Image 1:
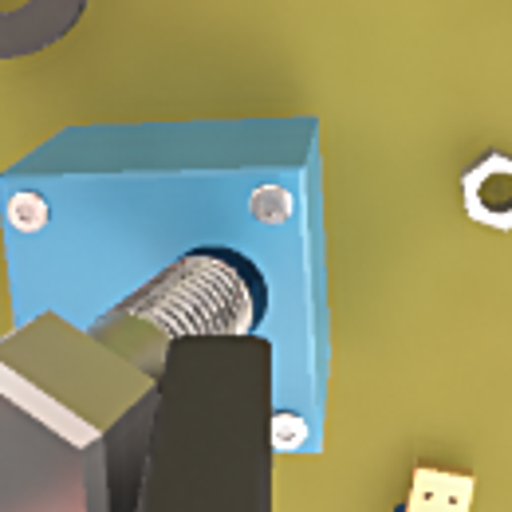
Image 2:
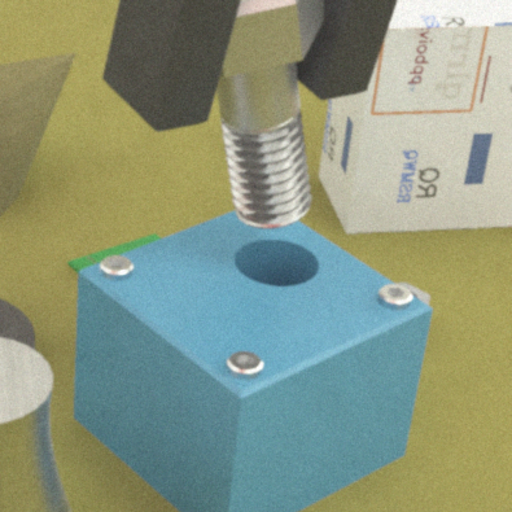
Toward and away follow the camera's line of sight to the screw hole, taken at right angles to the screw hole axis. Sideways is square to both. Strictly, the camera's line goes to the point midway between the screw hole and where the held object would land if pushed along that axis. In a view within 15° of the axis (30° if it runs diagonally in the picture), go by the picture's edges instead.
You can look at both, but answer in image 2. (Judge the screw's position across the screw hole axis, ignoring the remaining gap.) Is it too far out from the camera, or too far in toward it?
Too far out from the camera, 3 mm.
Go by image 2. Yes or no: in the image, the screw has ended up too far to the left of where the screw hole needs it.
Yes
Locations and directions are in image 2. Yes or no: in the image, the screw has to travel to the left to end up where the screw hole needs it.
No
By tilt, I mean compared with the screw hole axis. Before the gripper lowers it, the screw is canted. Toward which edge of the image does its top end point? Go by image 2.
Left
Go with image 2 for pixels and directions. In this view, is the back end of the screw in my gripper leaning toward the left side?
Yes
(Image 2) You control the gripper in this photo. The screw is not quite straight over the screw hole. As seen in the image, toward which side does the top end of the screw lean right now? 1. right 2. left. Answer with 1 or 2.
2
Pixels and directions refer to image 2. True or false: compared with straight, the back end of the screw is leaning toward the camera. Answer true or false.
true
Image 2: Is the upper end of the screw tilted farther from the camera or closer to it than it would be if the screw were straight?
closer
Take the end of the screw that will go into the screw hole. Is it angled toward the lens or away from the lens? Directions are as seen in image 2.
Away from the lens
